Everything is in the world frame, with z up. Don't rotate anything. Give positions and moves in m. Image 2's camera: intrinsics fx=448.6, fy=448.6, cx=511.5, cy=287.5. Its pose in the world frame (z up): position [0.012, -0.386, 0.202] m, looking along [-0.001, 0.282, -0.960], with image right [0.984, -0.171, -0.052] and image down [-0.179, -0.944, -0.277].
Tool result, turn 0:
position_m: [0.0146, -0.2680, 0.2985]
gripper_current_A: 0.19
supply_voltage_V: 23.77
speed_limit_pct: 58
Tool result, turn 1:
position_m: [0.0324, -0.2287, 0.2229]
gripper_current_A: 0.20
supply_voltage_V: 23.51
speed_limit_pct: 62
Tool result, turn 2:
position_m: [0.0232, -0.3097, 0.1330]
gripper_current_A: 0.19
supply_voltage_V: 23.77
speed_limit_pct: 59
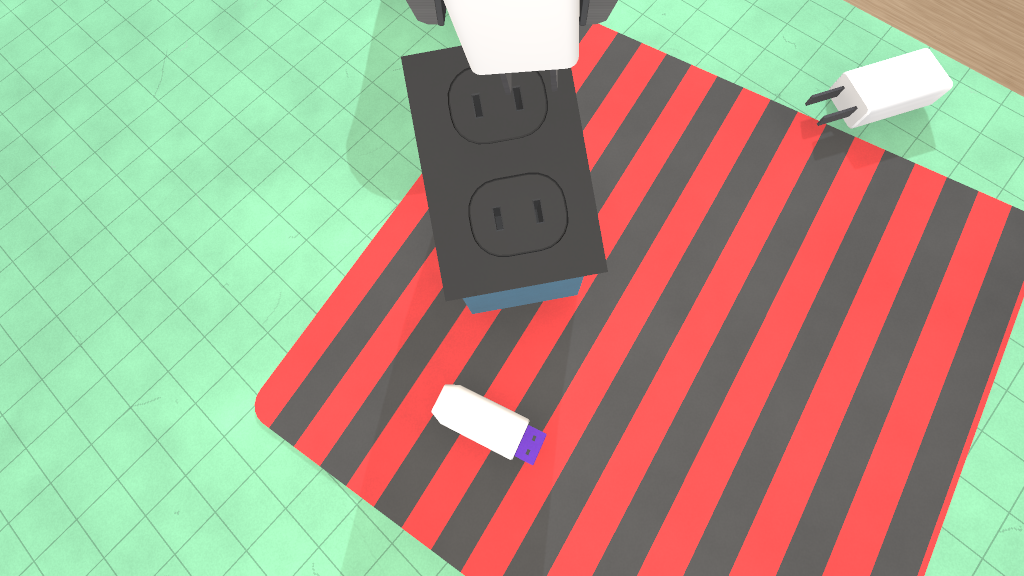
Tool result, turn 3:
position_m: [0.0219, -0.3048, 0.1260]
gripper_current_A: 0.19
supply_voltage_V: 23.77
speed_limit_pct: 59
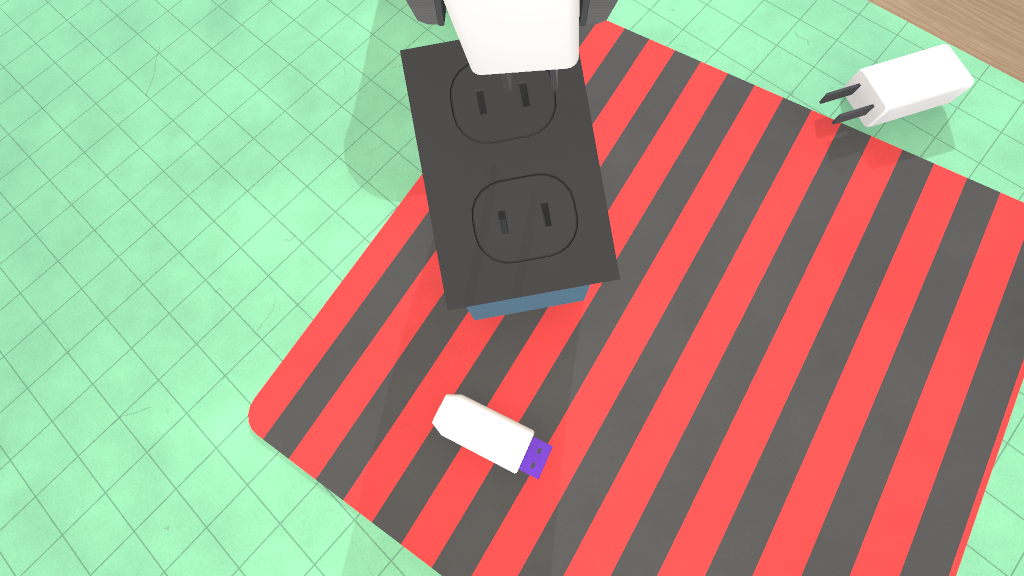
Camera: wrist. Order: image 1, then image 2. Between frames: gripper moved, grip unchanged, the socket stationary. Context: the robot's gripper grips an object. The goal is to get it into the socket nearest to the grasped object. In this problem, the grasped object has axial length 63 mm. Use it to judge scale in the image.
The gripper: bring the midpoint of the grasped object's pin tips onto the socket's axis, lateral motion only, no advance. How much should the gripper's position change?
[-0.0082, -0.0001, 0.0000]
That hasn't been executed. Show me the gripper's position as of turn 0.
[0.0146, -0.2680, 0.2985]
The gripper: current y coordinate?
-0.3048
